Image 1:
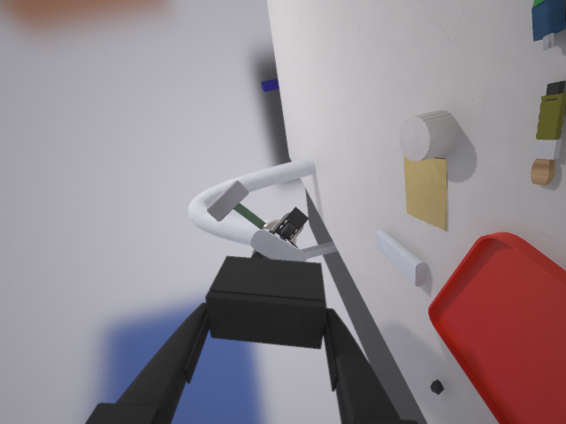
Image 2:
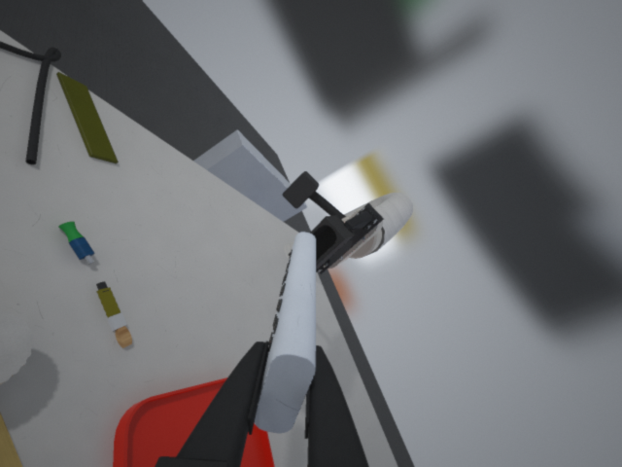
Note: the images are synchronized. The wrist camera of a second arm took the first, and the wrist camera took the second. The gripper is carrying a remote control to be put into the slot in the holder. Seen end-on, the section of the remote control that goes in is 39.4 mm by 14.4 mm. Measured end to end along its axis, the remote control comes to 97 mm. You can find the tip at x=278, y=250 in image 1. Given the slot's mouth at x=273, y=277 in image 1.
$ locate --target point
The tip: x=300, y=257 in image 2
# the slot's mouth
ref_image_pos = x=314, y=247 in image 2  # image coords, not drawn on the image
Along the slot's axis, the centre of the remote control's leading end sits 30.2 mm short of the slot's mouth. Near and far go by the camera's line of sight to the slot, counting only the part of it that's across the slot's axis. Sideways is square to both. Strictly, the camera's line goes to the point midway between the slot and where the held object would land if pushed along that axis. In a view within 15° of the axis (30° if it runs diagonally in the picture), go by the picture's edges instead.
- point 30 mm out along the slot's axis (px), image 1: x=278, y=246
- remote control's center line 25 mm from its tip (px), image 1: x=278, y=247
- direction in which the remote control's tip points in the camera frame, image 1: [0.01, -0.10, -0.99]
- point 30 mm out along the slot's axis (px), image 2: x=297, y=253
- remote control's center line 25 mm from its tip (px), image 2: x=297, y=277
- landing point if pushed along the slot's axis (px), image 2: x=317, y=250
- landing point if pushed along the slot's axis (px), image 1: x=273, y=282
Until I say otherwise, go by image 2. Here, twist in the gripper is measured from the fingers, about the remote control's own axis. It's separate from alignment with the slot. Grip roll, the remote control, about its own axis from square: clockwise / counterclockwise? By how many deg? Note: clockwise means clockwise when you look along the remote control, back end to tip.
12 degrees clockwise
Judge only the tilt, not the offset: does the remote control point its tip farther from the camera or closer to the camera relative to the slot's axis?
farther
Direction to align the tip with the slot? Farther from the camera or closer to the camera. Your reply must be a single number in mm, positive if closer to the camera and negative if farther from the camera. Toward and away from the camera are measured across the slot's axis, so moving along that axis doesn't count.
-1.3
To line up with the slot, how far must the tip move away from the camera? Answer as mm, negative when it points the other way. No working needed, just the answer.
1.3
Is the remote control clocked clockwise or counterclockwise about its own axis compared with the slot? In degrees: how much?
26 degrees counterclockwise
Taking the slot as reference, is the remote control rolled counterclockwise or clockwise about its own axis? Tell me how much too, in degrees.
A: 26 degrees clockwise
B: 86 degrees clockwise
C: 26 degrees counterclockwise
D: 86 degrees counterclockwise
C
